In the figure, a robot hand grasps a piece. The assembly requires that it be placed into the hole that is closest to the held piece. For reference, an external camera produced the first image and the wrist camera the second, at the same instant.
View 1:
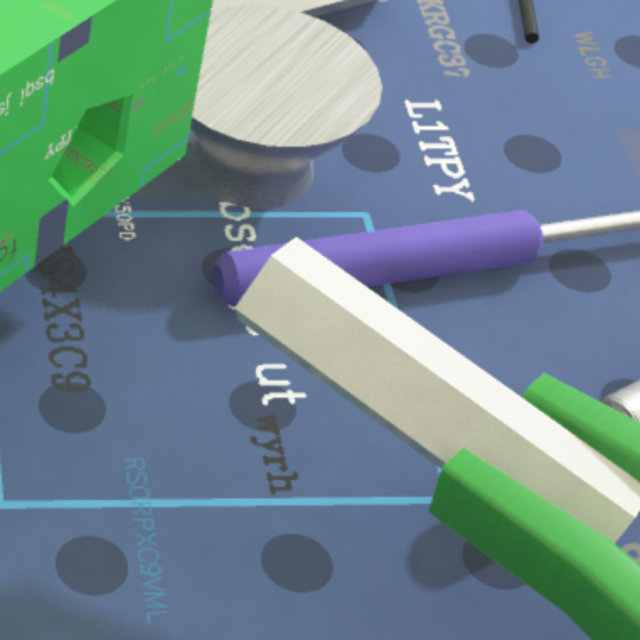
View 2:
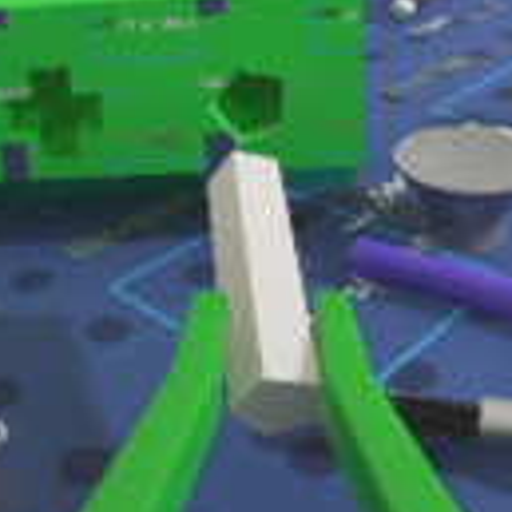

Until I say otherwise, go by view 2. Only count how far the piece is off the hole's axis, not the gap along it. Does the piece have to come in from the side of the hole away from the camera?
Yes
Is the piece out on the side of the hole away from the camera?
Yes
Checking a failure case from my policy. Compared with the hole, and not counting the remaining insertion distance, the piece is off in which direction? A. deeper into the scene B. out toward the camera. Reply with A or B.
A
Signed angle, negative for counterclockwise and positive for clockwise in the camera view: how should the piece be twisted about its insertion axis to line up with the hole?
-2°
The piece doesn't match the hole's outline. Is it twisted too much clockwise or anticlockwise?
clockwise
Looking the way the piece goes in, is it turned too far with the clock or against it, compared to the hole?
With it
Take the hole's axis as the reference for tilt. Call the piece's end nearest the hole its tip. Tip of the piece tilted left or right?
Left
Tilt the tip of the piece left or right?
Right
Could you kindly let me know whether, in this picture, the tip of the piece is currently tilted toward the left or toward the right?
The tip is tilted toward the left.
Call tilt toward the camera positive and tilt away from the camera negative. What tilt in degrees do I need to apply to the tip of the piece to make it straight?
-10°
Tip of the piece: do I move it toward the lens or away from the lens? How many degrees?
Away from the lens, 10°
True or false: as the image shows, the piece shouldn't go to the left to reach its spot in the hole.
True
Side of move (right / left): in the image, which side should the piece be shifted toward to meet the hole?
Right
